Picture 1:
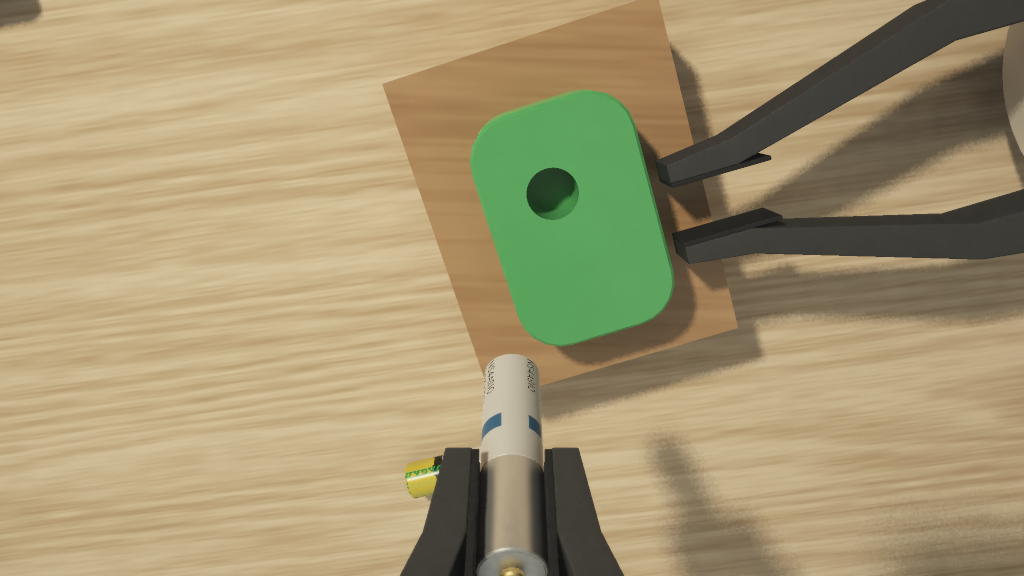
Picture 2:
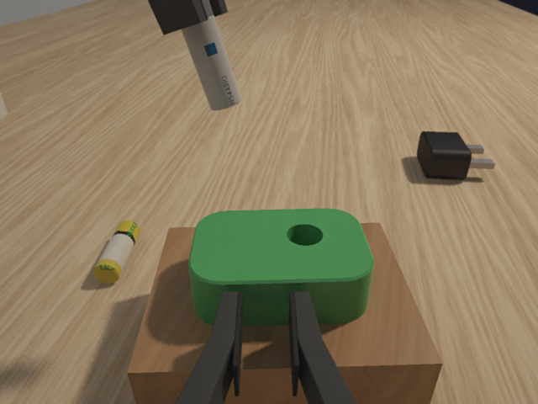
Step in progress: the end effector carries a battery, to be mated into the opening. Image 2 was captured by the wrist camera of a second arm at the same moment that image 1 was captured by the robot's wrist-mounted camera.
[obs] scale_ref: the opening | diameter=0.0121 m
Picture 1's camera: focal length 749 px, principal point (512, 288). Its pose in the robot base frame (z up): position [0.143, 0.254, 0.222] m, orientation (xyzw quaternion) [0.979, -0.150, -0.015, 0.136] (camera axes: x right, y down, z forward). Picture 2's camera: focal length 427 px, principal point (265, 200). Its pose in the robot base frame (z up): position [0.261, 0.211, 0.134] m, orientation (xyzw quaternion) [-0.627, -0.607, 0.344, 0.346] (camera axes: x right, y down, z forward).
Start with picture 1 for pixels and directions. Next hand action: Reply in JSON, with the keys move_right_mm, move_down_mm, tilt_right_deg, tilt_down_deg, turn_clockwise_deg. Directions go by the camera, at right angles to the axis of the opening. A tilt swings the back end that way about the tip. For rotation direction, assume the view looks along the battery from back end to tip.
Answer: {"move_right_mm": 9.8, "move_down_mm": -28.8, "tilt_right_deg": 1, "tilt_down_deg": -18, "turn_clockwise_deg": 0}

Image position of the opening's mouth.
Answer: (552, 194)

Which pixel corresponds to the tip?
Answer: (511, 374)

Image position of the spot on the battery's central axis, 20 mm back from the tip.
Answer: (511, 450)

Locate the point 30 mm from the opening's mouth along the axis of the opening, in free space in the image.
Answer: (562, 217)

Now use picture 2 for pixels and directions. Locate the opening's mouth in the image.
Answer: (304, 234)

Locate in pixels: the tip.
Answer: (226, 105)

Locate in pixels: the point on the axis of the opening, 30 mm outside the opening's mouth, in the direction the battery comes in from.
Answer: (308, 152)

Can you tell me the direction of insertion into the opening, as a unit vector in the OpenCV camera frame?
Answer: [0.01, 0.85, 0.52]

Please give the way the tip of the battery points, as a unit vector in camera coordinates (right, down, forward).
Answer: [0.30, 0.86, 0.42]

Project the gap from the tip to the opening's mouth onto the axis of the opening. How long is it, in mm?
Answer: 38.6 mm

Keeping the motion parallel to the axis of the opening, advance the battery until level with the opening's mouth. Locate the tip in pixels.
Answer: (232, 207)

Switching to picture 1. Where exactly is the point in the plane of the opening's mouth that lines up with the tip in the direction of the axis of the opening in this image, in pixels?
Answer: (510, 313)
